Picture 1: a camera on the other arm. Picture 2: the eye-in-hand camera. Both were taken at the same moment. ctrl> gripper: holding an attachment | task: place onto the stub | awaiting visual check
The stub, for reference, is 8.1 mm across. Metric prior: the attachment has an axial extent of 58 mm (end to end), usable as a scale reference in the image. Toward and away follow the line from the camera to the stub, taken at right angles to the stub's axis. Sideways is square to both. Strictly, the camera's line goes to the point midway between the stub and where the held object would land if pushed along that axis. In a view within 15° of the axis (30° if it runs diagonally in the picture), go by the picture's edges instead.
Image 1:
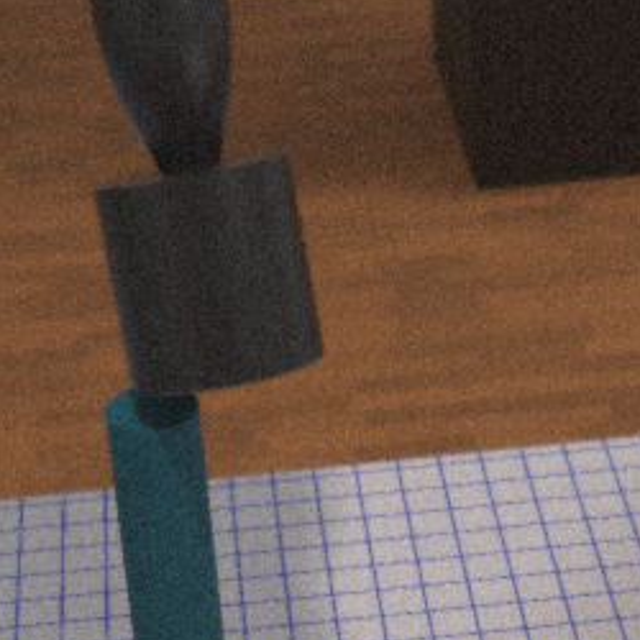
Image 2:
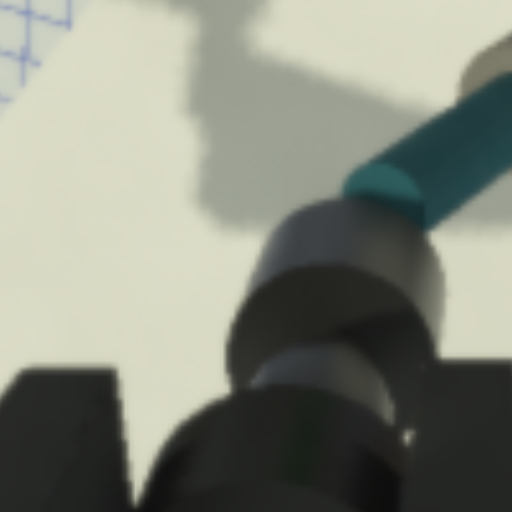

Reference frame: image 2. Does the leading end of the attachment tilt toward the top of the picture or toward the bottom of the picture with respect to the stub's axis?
up
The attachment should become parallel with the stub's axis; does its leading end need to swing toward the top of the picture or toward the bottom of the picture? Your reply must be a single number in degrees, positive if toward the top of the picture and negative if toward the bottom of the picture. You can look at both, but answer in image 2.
-12
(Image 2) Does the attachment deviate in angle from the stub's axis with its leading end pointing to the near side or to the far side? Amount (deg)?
17 degrees to the far side
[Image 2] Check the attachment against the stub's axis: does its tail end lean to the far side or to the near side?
near side
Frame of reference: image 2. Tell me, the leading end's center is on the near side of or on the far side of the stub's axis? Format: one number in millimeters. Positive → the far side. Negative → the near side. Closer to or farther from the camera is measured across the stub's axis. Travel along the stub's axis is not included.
5.6
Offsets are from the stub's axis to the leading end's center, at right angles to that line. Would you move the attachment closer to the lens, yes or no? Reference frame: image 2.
Yes
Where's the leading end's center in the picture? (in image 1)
(228, 372)
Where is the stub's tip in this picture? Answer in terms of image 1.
(151, 407)
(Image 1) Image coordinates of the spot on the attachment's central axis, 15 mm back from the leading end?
(195, 197)
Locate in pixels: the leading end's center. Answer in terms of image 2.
(350, 289)
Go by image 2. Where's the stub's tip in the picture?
(382, 208)
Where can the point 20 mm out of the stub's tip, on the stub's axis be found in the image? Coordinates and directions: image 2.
(272, 286)
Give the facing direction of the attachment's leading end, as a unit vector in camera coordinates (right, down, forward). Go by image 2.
[-0.03, -0.43, 0.90]
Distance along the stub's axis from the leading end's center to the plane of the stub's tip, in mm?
3.0 mm
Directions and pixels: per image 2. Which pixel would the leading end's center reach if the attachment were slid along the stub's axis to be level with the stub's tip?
(365, 278)
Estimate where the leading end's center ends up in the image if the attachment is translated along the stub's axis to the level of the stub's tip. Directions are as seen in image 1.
(231, 403)
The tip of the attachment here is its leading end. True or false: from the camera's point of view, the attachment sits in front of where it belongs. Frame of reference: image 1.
True
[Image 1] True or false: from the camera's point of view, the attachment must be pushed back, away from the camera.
True
